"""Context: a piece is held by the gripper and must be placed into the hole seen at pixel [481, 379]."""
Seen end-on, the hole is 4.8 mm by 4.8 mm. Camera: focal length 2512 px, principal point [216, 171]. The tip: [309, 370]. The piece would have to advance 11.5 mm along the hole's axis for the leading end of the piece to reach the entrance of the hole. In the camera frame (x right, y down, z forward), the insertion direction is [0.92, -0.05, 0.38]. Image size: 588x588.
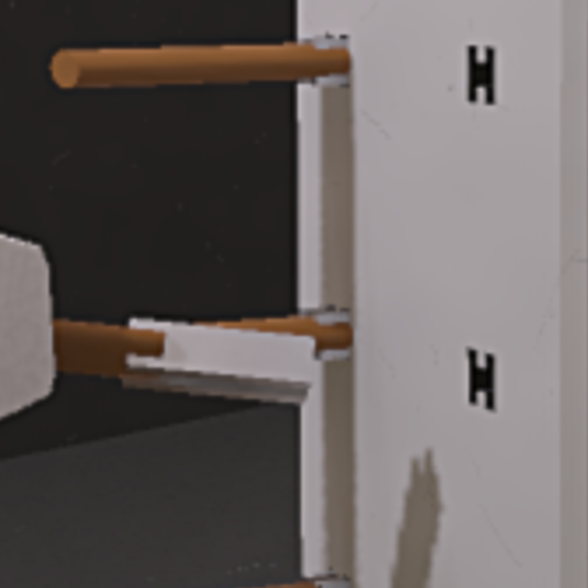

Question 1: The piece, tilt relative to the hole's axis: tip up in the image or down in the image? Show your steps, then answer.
Tip at [309, 370]
20 mm back along its center line: [84, 348]
If it were straight, that would be at [96, 388]
The difference has a component of 42.2 px up in the image
At about 11.6 px/mm, that's 42.2 / 11.6 = 3.6 mm
Its tail end leans asin(3.6 / 20) = 10° that way, so its tip points down in the image
Answer: down
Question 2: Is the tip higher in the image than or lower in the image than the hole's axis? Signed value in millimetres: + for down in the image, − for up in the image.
-2.0
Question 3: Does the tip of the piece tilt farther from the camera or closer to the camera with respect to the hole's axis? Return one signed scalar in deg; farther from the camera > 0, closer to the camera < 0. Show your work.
If it were straight, the piece would be seen about 66° from end-on
It's seen about 83° from end-on
Its tail end leans 83 - 66 = 17° farther from the camera, so its tip points closer to the camera
Answer: -17
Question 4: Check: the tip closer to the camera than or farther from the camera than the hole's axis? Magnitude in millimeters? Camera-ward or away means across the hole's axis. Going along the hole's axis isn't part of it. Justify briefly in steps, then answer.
Tip at [309, 370], hole at [481, 379]
Gap along the axis ≈ 11.5 mm
Pushed straight in, it lands at [425, 361]
Its miss has a component of 54.1 px farther from the camera
Scale that way ≈ 5.25 px/mm
Offset = 54.1 / 5.25 = 10.3 mm
Answer: 10.3 mm farther
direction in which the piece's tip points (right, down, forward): [0.99, 0.11, 0.09]
